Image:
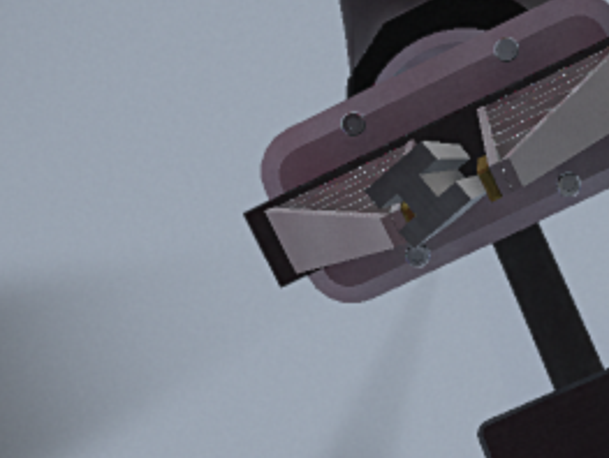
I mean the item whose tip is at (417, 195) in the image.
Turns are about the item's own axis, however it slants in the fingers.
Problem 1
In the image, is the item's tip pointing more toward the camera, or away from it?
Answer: toward
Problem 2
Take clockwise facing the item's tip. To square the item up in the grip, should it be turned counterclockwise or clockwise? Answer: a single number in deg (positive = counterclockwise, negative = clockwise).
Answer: -15
